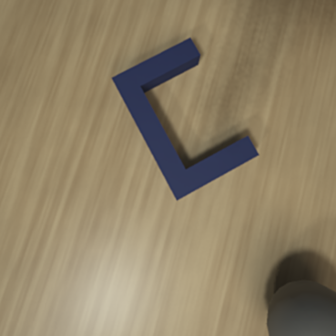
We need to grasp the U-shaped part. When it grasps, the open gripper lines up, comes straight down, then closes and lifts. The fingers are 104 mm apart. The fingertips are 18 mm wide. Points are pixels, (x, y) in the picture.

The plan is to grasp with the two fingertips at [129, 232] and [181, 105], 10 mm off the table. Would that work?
Yes
